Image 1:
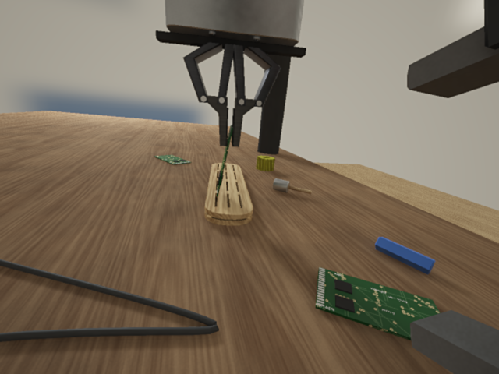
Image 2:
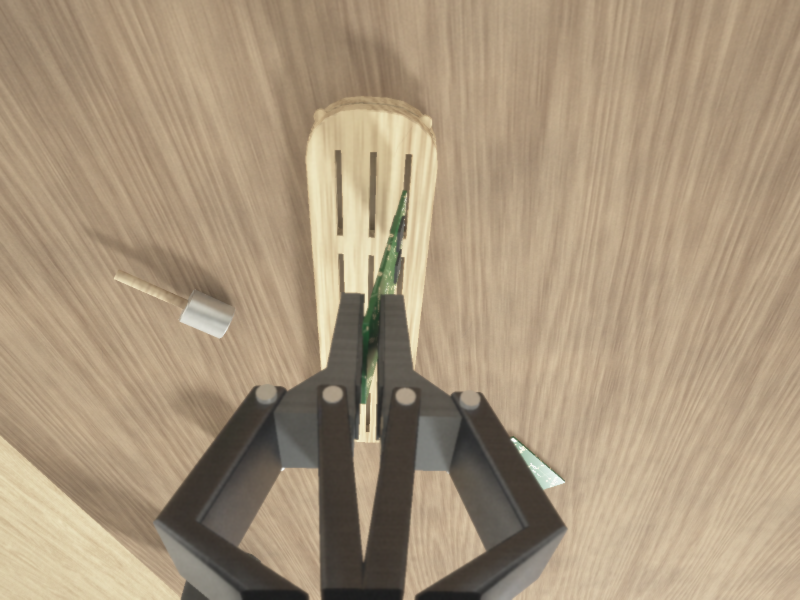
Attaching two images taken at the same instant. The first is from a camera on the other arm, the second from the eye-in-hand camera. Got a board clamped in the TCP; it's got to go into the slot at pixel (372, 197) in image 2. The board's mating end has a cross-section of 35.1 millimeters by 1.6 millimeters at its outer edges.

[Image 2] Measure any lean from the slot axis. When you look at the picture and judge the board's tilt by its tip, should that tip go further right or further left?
The tip should go further left.
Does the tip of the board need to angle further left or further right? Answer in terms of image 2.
Further left
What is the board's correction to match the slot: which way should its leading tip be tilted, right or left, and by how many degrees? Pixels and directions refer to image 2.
Left, 8 degrees
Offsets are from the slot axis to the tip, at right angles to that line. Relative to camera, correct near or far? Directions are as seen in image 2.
Near
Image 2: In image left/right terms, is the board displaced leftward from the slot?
No
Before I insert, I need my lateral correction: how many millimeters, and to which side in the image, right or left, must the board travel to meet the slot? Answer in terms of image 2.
11.4 mm, left
